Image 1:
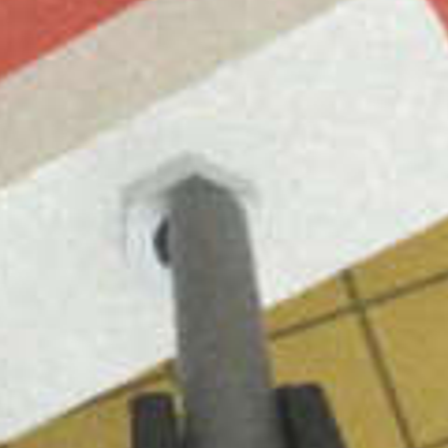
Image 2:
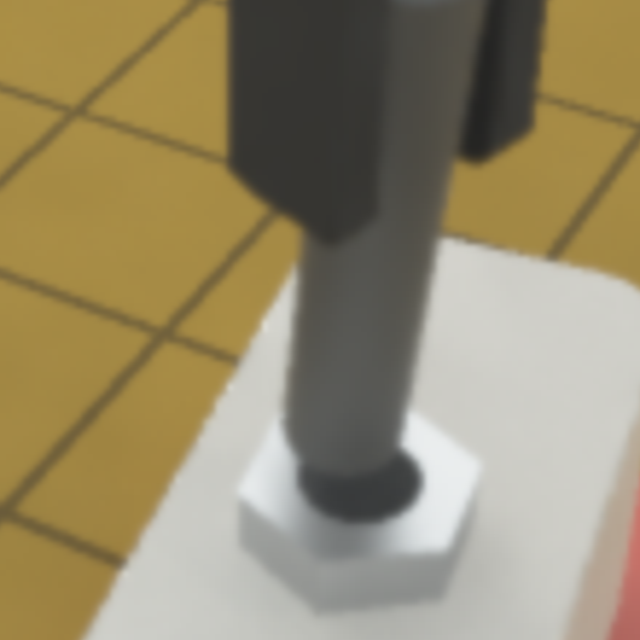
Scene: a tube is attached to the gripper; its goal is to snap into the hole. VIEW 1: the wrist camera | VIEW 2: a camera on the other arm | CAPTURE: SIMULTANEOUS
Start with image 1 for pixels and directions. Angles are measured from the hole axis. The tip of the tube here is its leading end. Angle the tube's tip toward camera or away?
away
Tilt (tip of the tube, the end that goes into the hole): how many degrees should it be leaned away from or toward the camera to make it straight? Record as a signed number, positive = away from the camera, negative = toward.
8°
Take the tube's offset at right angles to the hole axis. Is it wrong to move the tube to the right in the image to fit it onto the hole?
Yes
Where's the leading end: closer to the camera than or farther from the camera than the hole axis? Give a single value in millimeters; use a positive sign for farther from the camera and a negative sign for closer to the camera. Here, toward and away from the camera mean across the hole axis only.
-3.0
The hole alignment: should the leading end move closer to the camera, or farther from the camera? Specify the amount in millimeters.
3.0 mm farther
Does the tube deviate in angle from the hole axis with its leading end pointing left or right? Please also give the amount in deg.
7 degrees right
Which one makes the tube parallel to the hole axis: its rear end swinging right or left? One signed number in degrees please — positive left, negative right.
-7
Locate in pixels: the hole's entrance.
[193, 241]
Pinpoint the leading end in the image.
[207, 224]
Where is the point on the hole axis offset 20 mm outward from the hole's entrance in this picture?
[222, 346]
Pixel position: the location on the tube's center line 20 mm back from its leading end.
[222, 355]
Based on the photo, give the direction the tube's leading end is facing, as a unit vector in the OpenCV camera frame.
[0.05, -0.50, 0.87]
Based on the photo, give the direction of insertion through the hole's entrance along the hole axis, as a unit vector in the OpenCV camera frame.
[-0.03, -0.35, 0.94]
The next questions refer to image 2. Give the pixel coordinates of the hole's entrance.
[360, 478]
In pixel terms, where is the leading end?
[342, 425]
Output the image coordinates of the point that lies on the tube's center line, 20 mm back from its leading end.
[369, 243]
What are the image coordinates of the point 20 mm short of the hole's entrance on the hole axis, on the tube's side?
[373, 263]
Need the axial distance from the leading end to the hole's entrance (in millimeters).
2.1
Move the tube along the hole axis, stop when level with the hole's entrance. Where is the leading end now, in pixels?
[341, 445]
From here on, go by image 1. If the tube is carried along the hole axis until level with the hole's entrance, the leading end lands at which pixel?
[204, 215]
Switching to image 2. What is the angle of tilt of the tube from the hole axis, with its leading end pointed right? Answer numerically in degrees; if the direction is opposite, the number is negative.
-3
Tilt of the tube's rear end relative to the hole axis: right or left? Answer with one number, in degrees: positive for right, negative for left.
3
